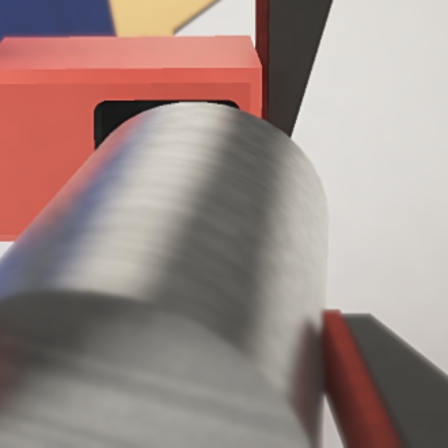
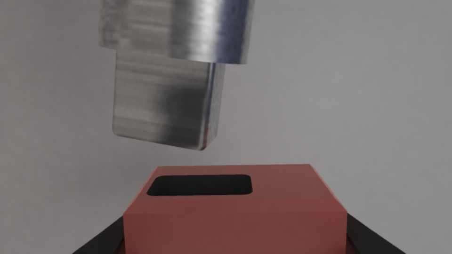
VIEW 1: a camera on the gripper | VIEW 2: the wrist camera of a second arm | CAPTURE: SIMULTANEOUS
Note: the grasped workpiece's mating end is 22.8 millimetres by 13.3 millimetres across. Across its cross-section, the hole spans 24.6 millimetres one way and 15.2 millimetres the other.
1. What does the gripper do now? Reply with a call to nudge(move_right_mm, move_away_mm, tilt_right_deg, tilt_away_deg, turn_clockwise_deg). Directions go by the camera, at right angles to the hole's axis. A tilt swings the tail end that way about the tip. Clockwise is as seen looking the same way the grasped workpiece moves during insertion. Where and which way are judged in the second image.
nudge(8.0, -1.8, -8, 4, -11)
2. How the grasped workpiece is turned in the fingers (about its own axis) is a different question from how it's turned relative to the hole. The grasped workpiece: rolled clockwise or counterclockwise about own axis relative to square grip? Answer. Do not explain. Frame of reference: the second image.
clockwise
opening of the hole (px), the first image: (167, 143)
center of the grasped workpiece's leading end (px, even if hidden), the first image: (219, 169)
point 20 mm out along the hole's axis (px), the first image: (166, 181)
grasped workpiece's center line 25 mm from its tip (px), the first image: (199, 217)
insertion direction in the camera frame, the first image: [0.07, -0.23, 0.97]
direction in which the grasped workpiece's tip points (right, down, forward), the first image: [0.22, -0.18, 0.96]
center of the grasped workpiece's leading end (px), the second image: (166, 136)
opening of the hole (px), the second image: (201, 184)
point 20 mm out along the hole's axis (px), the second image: (198, 103)
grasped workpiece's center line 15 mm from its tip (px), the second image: (171, 74)
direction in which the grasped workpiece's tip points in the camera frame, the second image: [-0.12, 0.97, 0.23]
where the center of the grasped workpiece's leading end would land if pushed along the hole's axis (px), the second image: (168, 183)
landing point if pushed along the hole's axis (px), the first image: (216, 147)
